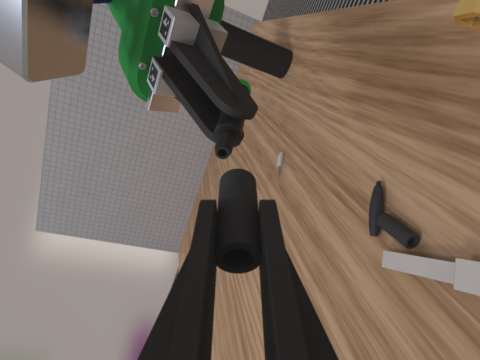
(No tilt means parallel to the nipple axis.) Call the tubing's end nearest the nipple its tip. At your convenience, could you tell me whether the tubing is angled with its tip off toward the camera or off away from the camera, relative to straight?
Away
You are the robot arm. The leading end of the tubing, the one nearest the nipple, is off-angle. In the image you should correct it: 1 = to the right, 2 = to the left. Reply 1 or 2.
1
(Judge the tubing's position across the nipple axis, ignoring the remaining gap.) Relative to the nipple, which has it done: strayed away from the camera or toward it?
toward
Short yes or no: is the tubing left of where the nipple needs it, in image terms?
No
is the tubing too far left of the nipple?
no
